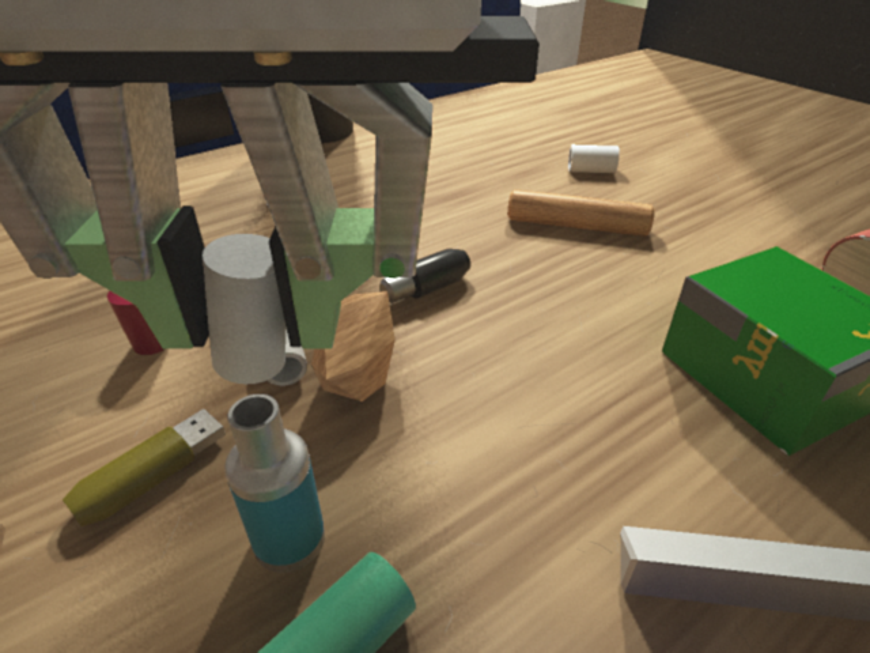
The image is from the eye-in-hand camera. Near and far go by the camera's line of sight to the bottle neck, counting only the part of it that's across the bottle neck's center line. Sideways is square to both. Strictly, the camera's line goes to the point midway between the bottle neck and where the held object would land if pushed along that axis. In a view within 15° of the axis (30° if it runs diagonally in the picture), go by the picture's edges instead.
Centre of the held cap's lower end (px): [249, 359]
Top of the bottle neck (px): [252, 411]
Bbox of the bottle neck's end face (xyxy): [227, 393, 278, 430]
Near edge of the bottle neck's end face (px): [257, 428]
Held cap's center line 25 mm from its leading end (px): [246, 268]
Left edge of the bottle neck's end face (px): [227, 419]
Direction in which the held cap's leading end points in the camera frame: [-0.18, 0.77, 0.62]
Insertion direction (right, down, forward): [0.00, 0.78, 0.63]
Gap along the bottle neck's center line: 11.0 mm
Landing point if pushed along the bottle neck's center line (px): [258, 394]
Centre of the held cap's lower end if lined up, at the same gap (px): [243, 376]

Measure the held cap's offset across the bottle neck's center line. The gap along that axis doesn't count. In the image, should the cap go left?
Yes

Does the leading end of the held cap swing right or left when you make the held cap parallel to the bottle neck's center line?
Right

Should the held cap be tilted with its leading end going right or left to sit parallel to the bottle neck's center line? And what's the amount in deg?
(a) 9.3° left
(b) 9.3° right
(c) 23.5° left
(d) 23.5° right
b

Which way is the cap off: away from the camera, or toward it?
away

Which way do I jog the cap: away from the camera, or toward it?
toward
